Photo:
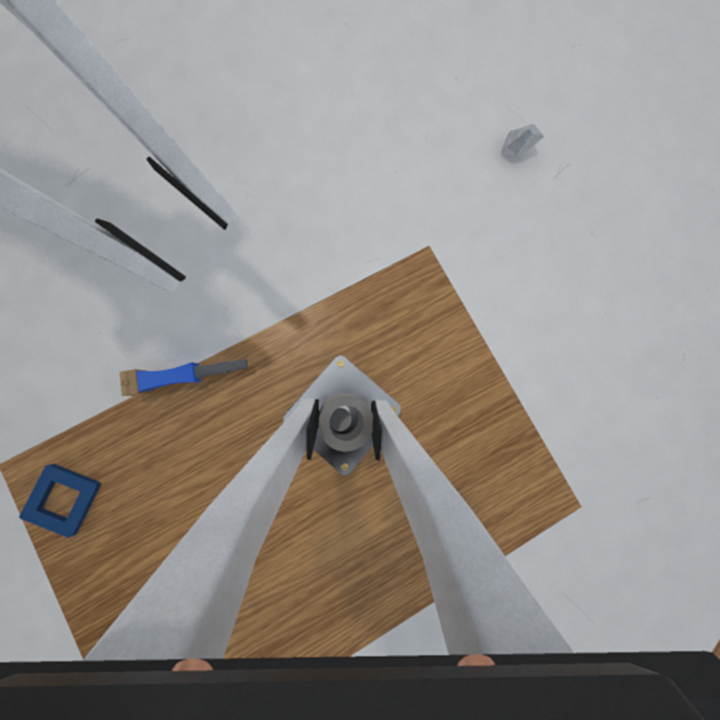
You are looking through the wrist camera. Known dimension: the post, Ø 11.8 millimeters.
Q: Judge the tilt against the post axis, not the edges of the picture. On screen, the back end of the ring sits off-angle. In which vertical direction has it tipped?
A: Down
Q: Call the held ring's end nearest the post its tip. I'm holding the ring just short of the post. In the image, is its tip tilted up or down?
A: Up
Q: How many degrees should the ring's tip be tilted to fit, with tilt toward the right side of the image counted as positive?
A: 7°
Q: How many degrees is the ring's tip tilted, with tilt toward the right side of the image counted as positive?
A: -7°
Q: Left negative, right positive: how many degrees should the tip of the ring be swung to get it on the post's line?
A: 7°
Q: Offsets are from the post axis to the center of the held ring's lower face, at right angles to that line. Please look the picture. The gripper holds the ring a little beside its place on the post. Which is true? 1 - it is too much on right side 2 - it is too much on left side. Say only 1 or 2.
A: 1
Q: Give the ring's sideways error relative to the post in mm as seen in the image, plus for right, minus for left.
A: +1.5 mm
